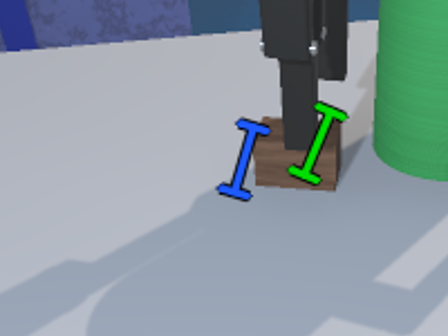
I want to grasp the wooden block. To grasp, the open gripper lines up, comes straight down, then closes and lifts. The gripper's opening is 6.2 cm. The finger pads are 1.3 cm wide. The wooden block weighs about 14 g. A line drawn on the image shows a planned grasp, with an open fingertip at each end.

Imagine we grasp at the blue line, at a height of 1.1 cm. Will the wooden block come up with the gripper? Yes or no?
No
